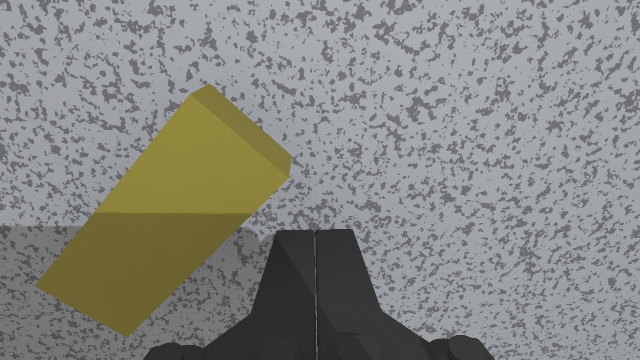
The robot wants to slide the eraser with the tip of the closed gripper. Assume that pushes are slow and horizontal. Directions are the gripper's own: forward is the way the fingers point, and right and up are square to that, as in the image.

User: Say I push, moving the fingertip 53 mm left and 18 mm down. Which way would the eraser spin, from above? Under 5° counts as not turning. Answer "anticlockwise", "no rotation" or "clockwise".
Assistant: clockwise

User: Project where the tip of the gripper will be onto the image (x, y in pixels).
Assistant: (114, 321)
